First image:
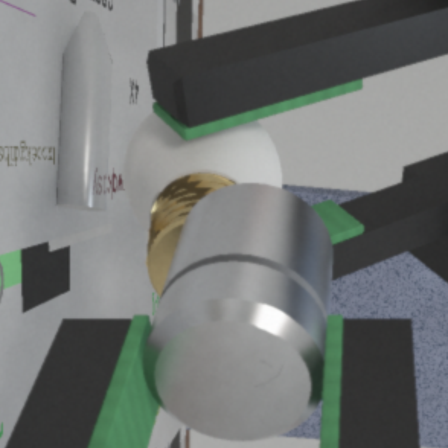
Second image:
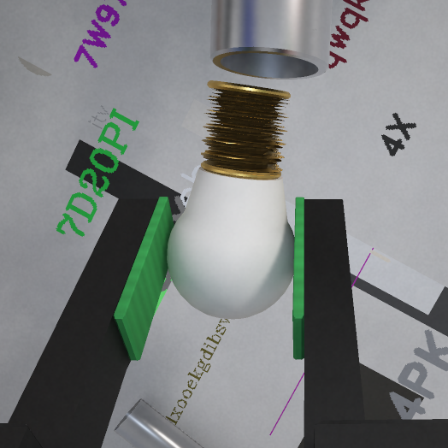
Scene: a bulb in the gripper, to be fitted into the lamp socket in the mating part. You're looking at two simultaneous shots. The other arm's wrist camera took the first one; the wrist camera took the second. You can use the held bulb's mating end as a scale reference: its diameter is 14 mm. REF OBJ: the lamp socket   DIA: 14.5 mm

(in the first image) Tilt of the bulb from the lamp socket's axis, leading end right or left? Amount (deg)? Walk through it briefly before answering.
Leading end at (205, 269)
30 mm back along its center line: (203, 174)
If it were straight, that would be at (234, 158)
The difference has a component of 26.7 px left
At about 7.06 px/mm, that's 26.7 / 7.06 = 3.8 mm
Its rear end leans asin(3.8 / 30) = 7° that way, so its leading end points right
Final answer: Right, 7 deg
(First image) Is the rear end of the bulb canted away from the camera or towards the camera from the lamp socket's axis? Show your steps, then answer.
Leading end at (205, 269)
30 mm back along its center line: (203, 174)
If it were straight, that would be at (234, 158)
The difference has a component of 22.5 px away from the camera
At about 6.29 px/mm, that's 22.5 / 6.29 = 3.6 mm
Its rear end leans asin(3.6 / 30) = 7° that way, so its leading end points towards the camera
Final answer: Away
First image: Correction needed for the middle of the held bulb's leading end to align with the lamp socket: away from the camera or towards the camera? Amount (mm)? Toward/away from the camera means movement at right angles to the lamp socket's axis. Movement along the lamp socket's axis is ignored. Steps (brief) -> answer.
The first image: leading end at (205, 269), lamp socket at (257, 251)
The second image: leading end at (249, 86), lamp socket at (269, 66)
Let g be the gap along the axis, d the offset away from the first image's camera, and s the offset to the right in the first image
s ≈ -5.3 mm
In the first image it looks -3.4 mm out along the axis: 0.52 g - 0.85 d - 0.04 s = -3.4
In the second image it looks 3.3 mm out along the axis: 0.97 g + 0.08 d - 0.21 s = 3.3
Solving: g = 1.8 mm, d = 5.4 mm
Final answer: Towards, 5.4 mm
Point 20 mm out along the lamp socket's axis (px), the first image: (271, 171)
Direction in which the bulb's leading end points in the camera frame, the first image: [0.15, 0.59, -0.80]
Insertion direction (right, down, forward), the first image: [0.00, 0.66, -0.76]
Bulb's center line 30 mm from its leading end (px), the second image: (232, 262)
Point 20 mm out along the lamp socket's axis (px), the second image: (264, 201)
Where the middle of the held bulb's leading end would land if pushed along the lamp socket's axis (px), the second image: (250, 75)
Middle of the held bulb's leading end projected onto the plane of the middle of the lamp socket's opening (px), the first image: (203, 277)
